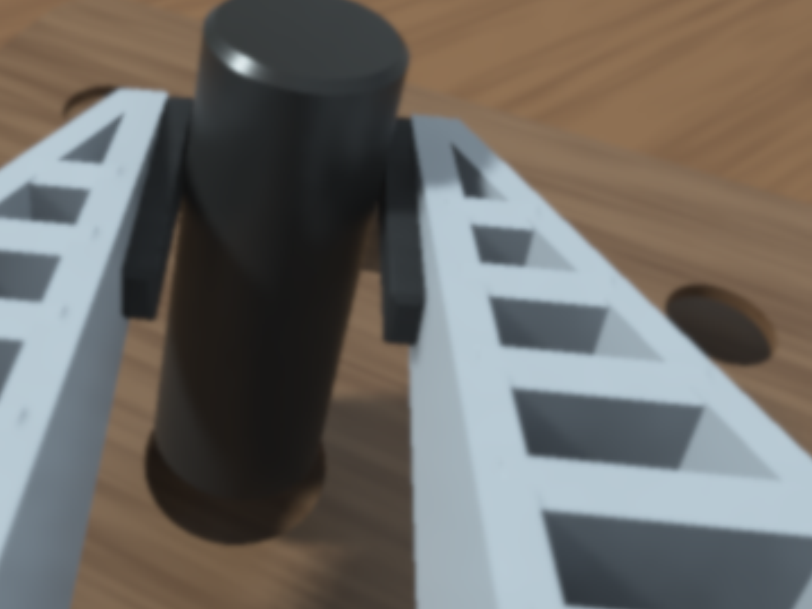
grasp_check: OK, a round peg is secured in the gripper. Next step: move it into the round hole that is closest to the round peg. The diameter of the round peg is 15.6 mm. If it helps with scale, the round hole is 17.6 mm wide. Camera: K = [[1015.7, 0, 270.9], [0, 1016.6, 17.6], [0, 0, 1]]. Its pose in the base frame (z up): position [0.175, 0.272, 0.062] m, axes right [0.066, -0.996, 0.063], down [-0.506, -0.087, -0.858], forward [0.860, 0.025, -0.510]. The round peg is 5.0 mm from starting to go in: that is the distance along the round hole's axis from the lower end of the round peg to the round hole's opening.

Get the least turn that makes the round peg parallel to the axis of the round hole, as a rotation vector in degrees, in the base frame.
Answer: [-4, -4, 0]

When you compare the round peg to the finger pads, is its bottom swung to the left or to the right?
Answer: Left

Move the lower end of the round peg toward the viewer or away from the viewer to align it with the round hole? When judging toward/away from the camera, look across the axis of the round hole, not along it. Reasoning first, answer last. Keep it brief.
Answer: Bottom at (236, 431), round hole at (235, 458)
Gap along the axis ≈ 5.0 mm
Pushed straight in, it lands at (234, 465)
Its miss has a component of 7.5 px toward the viewer
Scale that way ≈ 9.23 px/mm
Offset = 7.5 / 9.23 = 0.8 mm
Answer: Away

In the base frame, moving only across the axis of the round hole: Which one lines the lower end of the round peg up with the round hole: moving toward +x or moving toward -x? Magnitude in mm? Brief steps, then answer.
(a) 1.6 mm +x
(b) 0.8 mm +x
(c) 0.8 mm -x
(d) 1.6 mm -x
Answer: Move to the right ≈ 0.0 mm, along [0.03, -1.00, 0.00]
Move away from the viewer ≈ 0.8 mm, along [1.00, 0.03, 0.00]
x: 0.0 × 0.03 + 0.8 × 1.0 = 0.8 mm
Answer: b

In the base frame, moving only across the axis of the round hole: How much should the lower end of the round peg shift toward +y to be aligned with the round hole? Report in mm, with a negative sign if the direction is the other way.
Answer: 0.0

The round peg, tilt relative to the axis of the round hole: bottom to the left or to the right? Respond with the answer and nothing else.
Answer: Left

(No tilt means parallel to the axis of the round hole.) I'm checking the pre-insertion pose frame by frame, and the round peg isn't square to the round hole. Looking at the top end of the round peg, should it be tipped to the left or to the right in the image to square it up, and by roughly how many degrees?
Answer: To the left, about 4°

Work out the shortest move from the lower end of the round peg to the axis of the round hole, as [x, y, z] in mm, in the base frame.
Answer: [0.8, 0.0, 0.0]

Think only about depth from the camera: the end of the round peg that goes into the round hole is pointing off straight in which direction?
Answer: Toward the camera

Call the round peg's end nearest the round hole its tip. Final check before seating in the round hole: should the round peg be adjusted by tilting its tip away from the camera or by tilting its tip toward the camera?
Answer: It should be adjusted by tilting its tip 4° away from the camera.

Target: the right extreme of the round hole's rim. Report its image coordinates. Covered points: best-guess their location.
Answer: (326, 464)

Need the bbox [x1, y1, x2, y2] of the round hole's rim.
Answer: [144, 383, 326, 545]

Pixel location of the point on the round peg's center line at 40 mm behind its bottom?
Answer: (302, 62)

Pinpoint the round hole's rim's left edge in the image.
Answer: (144, 452)

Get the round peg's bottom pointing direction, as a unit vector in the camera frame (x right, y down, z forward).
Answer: [-0.14, 0.88, 0.45]
